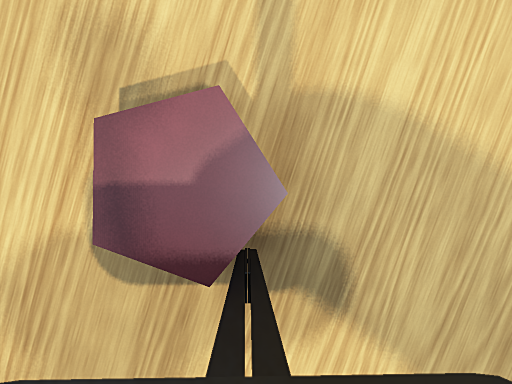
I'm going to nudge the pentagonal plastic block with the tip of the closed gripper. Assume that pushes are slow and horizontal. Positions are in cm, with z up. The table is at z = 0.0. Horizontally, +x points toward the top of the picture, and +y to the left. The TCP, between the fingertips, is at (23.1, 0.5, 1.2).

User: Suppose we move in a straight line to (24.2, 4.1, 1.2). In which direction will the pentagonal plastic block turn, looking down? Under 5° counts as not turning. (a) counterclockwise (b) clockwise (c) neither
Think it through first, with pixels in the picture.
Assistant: The push goes from (247, 262) to (162, 238).
In the picture, it goes mostly left.
The center of mass is at (186, 182).
The push's line passes below the center of mass.
Pushing left, below the center of mass, turns it clockwise.
Answer: b

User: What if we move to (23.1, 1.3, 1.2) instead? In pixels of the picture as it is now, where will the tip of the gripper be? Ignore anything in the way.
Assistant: (228, 262)

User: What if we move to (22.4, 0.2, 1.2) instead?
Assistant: (253, 278)

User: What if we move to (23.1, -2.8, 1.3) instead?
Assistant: (323, 262)

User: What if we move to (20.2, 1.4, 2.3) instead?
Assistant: (225, 337)
